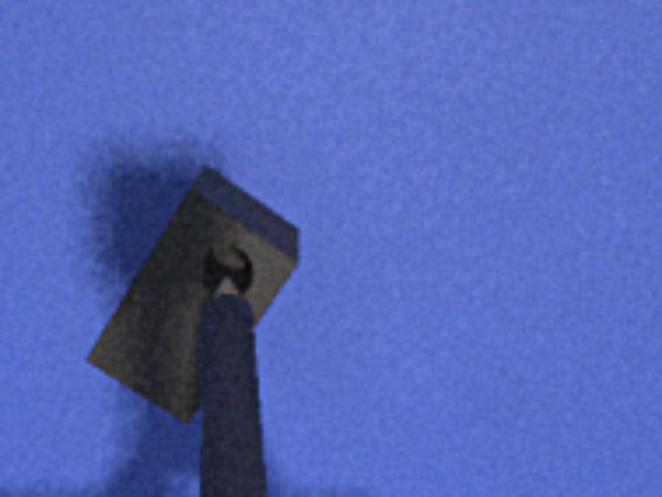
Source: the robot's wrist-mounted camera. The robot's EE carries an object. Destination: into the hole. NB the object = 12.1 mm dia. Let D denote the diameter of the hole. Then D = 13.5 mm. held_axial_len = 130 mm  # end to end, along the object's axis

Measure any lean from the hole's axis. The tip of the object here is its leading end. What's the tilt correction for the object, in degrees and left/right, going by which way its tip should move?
4.6° right
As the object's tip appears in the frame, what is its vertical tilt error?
Tip tilted up
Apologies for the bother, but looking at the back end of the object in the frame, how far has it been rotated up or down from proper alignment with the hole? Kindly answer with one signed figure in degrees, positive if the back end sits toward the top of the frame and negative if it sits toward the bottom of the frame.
-12.5°
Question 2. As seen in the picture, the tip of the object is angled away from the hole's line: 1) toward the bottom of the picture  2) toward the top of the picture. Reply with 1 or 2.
2
